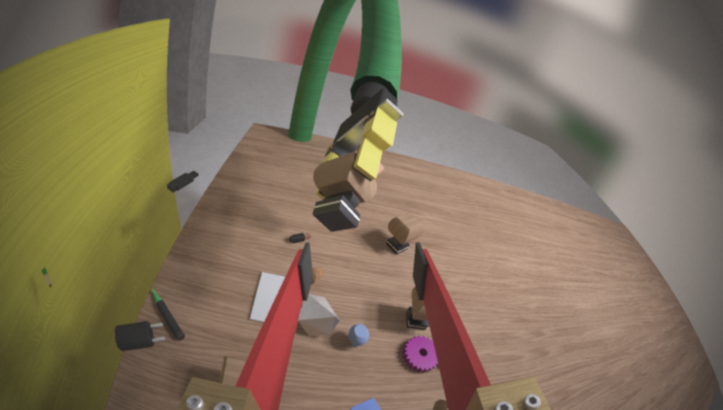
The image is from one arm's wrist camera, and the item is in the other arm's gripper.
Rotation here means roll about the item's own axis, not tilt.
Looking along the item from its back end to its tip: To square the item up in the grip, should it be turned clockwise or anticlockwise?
clockwise
